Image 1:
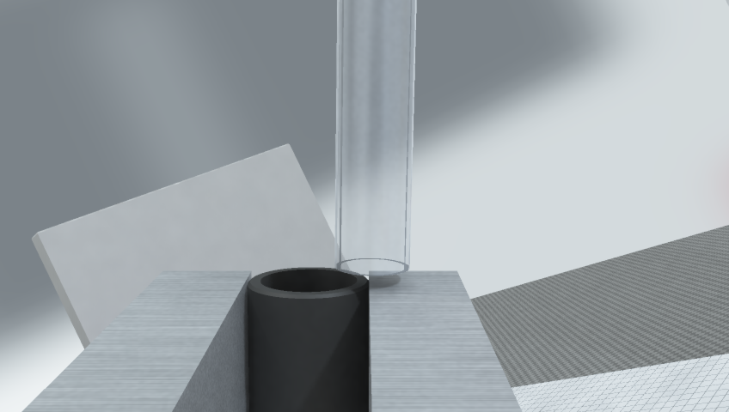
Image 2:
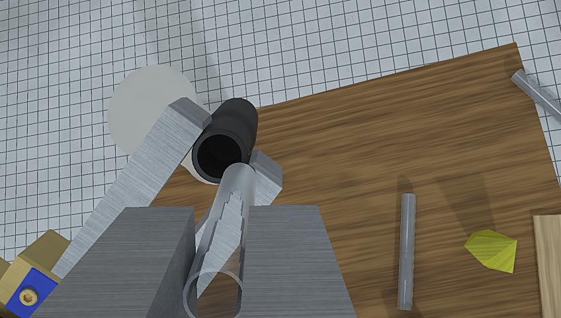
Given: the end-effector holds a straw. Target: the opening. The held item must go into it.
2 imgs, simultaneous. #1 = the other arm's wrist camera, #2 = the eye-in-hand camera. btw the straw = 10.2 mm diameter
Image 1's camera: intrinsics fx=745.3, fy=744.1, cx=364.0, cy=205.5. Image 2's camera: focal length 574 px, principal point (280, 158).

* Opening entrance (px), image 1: (308, 279)
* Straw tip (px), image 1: (372, 266)
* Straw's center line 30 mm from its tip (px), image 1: (376, 41)
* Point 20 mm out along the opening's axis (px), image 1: (308, 135)
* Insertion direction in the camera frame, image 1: [-0.01, 0.99, 0.14]
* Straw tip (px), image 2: (239, 179)
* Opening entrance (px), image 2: (219, 156)
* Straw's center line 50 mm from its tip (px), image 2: (228, 233)
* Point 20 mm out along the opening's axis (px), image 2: (213, 169)
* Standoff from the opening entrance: 2.3 mm
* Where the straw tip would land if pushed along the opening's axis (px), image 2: (239, 177)
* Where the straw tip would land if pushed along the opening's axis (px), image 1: (372, 283)
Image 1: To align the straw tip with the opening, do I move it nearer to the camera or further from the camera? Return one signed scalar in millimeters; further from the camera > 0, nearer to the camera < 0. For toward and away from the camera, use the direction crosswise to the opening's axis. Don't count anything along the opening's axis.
1.9
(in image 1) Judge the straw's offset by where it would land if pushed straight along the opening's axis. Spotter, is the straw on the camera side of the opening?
Yes
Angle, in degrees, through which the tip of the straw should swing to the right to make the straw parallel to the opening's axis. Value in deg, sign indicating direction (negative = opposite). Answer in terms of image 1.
0.5
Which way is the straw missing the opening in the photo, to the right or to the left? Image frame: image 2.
It's missing it to the right.
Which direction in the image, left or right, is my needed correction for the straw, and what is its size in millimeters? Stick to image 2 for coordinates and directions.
Left, 6.0 mm
